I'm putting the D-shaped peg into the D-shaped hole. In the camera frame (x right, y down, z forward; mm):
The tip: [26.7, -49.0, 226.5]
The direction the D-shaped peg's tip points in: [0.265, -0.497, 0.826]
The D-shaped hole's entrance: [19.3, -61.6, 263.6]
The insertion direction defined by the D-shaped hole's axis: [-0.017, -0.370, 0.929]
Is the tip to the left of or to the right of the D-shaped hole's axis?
Right
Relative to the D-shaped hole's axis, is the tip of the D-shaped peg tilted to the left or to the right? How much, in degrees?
Right, 16°
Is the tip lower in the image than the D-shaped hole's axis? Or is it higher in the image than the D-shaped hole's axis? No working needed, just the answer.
Higher
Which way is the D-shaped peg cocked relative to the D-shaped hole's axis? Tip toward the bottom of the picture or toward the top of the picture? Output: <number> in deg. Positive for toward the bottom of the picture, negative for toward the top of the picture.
-9
